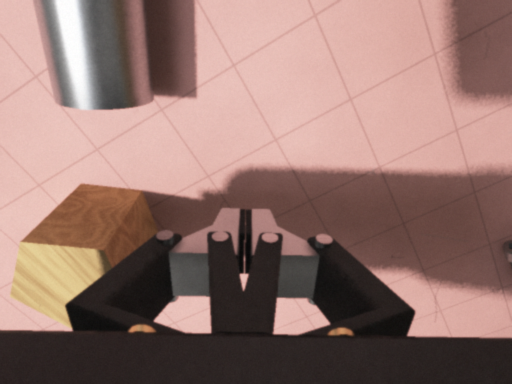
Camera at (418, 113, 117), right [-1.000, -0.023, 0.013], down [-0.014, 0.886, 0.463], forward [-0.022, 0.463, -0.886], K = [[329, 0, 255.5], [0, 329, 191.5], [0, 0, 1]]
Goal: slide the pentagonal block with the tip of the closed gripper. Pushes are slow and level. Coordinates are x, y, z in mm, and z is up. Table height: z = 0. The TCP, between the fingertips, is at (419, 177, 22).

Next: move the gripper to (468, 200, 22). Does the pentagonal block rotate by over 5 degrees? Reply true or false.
true
